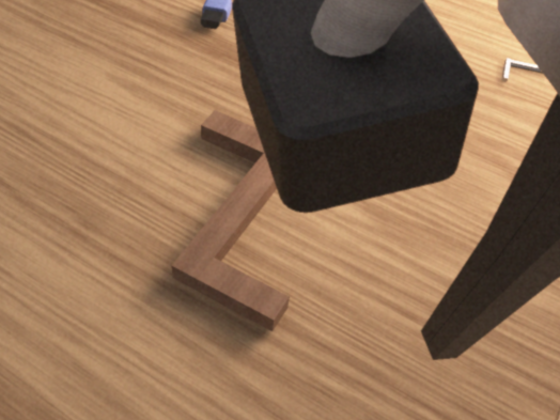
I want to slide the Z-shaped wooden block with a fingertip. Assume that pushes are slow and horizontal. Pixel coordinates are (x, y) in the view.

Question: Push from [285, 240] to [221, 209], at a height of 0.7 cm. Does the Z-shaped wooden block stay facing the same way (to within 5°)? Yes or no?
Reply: No
